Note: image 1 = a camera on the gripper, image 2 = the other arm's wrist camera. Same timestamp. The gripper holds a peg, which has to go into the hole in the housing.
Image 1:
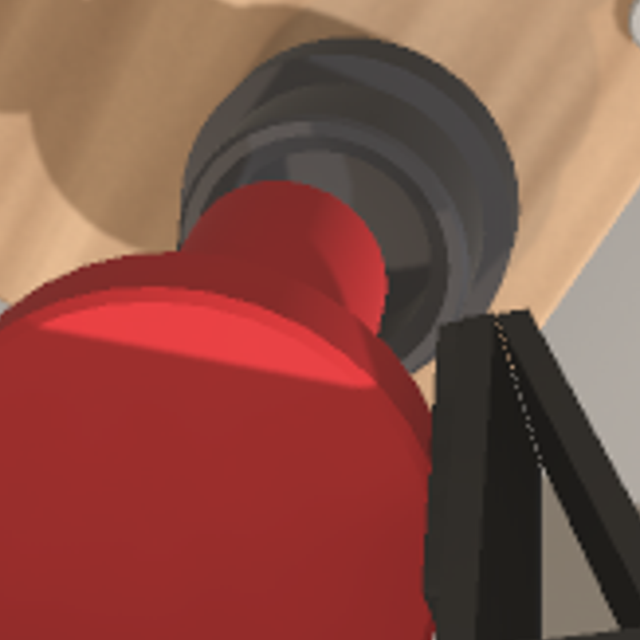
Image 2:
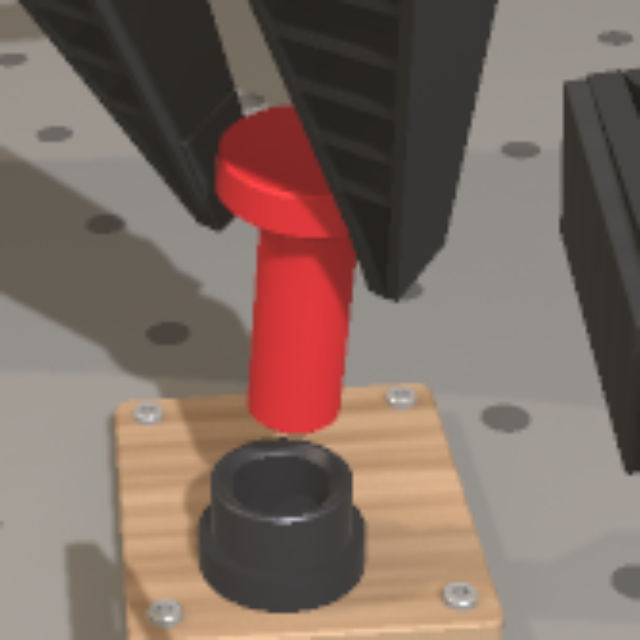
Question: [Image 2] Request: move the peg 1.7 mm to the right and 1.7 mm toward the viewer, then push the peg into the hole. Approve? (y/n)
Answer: No. That move goes the wrong way. Tilt the peg's back end 3.9° to the left and 3.1° away from the viewer, pivoting on its tip. Shift the peg 1.7 mm to the left and 1.7 mm toward the viewer. Then slide it straight in.
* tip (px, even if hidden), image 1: x=285, y=277
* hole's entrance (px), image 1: x=321, y=262
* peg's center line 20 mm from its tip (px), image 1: x=240, y=387
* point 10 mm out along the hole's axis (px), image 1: x=292, y=311
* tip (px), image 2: x=293, y=410
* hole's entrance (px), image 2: x=281, y=476
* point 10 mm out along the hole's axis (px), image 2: x=280, y=418
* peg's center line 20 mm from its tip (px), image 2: x=303, y=290
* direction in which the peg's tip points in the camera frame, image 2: [0.02, 0.79, 0.61]
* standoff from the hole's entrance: 10.3 mm
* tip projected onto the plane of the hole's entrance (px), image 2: x=293, y=470
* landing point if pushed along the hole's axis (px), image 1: x=316, y=229
